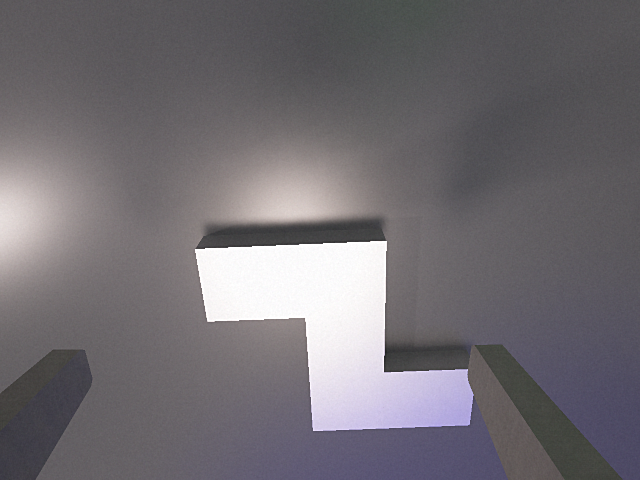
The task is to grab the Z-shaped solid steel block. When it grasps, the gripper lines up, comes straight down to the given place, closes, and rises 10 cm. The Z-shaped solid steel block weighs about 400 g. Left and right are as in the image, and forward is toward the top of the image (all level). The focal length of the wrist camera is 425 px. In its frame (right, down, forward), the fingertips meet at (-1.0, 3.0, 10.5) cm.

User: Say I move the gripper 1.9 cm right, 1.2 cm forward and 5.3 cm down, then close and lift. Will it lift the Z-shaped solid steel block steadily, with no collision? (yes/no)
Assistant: no

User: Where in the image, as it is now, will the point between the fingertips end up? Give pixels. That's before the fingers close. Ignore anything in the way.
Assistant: (345, 235)

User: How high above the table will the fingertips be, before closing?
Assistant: 0.3 cm

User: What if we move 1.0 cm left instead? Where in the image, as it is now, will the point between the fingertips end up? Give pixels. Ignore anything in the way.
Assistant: (238, 362)

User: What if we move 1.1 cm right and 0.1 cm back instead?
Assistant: (323, 366)
